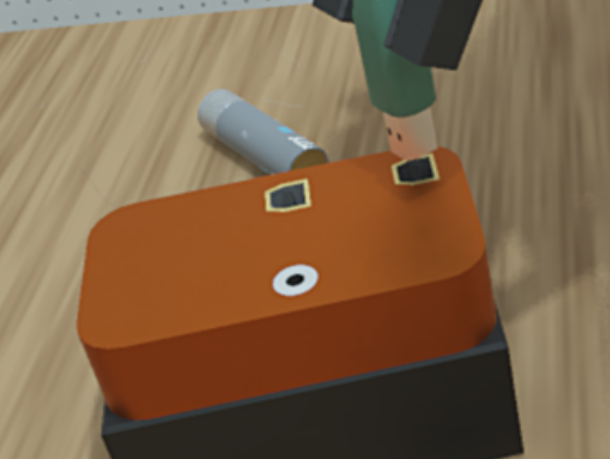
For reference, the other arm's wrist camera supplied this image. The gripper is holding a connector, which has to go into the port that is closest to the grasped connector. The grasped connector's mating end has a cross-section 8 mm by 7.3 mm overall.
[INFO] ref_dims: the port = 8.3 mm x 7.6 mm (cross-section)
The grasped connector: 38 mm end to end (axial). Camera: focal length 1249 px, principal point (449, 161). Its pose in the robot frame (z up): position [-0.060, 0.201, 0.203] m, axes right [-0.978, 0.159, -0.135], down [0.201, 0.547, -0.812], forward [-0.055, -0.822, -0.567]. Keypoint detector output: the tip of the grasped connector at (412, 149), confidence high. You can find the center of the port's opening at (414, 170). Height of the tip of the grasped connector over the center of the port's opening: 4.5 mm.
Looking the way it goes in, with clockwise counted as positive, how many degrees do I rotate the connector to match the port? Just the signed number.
+29

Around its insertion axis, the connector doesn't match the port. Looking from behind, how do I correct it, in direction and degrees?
Clockwise by 29°

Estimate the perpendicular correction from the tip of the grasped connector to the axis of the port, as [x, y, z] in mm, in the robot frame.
[0.4, 1.3, 0.0]

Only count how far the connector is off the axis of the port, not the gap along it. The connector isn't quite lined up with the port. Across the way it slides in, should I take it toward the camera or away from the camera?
toward

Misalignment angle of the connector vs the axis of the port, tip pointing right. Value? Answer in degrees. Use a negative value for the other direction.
0

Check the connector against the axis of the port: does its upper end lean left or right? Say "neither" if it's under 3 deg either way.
neither

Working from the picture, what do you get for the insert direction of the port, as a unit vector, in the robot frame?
[0.00, 0.00, -1.00]

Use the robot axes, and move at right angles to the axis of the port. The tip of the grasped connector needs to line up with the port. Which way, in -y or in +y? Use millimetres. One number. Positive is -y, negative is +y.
-1.3

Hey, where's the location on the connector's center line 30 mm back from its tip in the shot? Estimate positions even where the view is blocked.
(388, 23)

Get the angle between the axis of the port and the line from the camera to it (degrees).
55 deg

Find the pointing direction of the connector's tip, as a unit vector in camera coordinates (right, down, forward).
[0.14, 0.83, 0.54]

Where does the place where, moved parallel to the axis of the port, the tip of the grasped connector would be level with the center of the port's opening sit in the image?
(415, 166)

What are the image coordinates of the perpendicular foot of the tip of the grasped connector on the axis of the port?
(411, 153)

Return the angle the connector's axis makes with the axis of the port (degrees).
2 deg
